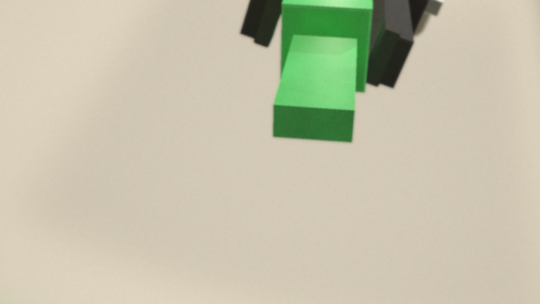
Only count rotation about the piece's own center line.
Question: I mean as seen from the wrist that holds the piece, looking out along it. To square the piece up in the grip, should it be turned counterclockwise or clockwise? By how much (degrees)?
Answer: counterclockwise, 16.6 degrees
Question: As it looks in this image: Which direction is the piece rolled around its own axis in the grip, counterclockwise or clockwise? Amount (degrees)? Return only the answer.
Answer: counterclockwise, 16.6 degrees
